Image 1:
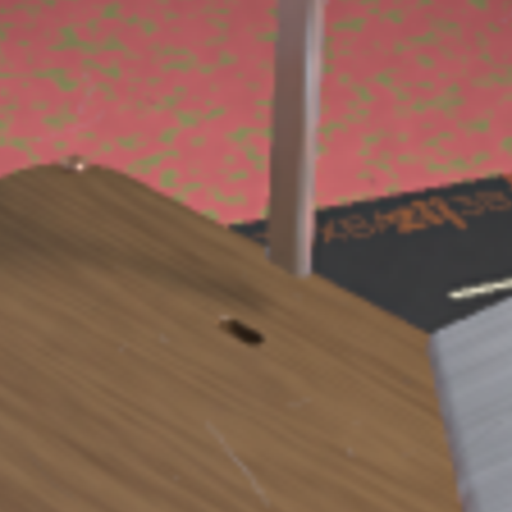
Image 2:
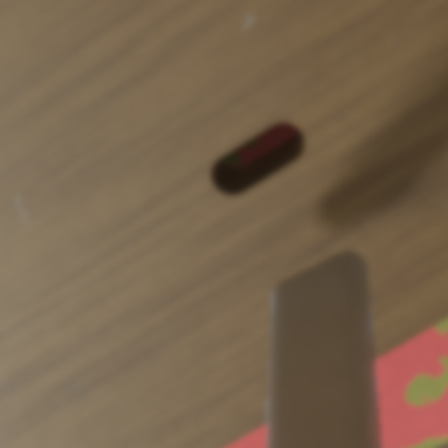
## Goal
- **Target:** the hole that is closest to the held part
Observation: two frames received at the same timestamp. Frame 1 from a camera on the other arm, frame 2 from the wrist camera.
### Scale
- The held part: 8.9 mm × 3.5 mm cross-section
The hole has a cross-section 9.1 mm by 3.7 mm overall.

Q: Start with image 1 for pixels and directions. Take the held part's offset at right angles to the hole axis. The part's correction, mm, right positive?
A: -6.8 mm
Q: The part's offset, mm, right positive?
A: 6.8 mm
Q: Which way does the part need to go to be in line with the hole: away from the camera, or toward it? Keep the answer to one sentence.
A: It needs to go toward the camera.
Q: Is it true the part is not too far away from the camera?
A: No
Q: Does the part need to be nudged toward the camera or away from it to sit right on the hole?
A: Toward it
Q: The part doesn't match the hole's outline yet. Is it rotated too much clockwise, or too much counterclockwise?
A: It's rotated too much clockwise.
